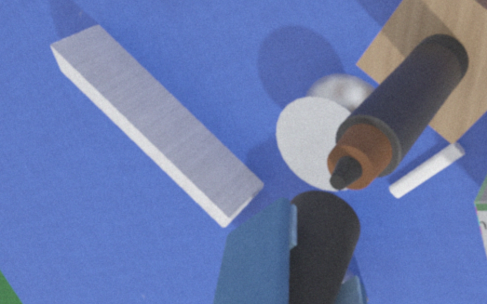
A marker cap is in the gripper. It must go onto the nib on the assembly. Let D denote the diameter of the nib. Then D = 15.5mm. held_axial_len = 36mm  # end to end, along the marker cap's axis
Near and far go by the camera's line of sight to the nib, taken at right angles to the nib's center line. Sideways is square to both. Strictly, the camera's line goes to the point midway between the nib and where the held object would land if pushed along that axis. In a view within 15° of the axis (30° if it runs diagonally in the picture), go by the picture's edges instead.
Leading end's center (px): (322, 222)
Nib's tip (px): (337, 182)
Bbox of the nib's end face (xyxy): [329, 175, 345, 190]
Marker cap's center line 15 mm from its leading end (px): (303, 262)
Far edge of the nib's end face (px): (333, 188)
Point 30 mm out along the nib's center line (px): (281, 249)
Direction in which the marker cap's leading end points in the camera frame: [0.31, -0.48, 0.82]
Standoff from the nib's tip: 18.2 mm
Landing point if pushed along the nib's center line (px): (353, 184)

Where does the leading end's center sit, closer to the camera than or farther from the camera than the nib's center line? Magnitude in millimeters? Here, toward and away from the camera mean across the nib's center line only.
3.3 mm closer

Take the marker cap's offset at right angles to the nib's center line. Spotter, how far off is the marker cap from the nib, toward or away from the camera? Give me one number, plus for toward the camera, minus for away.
+3.3 mm

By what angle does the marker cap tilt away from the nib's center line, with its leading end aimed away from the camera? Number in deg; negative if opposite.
6

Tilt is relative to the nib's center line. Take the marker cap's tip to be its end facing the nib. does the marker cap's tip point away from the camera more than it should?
yes

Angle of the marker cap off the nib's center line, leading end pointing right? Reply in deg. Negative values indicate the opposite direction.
-8

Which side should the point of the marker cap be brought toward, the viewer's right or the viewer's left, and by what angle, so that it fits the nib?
The viewer's right, 8°

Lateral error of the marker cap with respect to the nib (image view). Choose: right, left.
Right
